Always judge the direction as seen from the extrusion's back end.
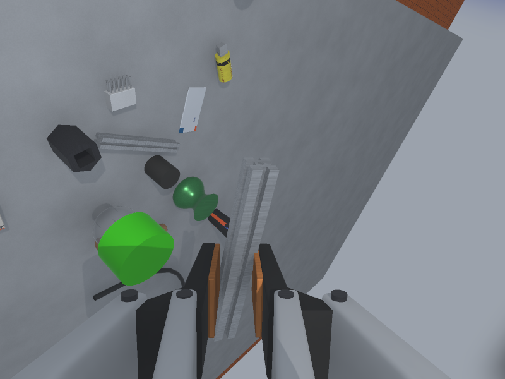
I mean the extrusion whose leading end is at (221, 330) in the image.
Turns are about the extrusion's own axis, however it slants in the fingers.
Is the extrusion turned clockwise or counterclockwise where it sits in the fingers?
counterclockwise
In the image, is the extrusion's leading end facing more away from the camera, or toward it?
away
